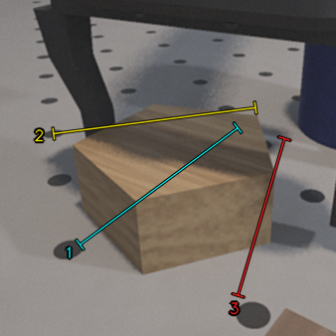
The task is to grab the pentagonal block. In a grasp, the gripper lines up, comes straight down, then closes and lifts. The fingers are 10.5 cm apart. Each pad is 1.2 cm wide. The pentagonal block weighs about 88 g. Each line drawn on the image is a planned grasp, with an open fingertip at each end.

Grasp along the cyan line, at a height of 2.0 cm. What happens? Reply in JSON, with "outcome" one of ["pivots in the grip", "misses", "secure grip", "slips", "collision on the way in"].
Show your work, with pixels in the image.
Open fingertips: [79, 244] and [237, 127]
Way in: clear.
The fingers overlap it by 1.2 cm from their tips.
Width at the pads: 7.7 cm
Once gripped, the pads press on it about 20° from head-on.
Weight: about 88 g
Center of mass: [181, 176], 0.1 cm horizontally from the middle of where it's gripped
The pads can hold that.
Answer: {"outcome": "secure grip"}
